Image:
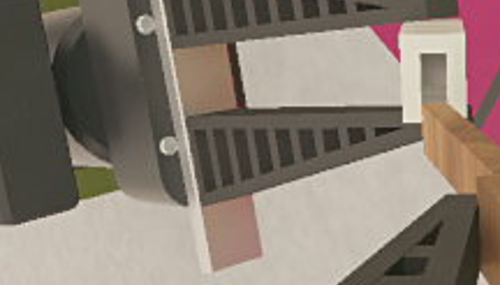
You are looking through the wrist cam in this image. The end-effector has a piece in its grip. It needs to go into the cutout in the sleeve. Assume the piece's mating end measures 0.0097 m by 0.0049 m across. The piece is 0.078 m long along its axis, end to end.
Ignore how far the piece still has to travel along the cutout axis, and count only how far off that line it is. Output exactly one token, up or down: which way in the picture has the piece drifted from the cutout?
down
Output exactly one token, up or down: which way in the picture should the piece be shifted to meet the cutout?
up
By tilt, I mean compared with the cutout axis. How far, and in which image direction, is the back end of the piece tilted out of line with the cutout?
13° to the right
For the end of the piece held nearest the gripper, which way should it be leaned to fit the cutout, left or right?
left
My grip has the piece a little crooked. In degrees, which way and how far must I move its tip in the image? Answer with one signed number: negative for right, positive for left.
-13°
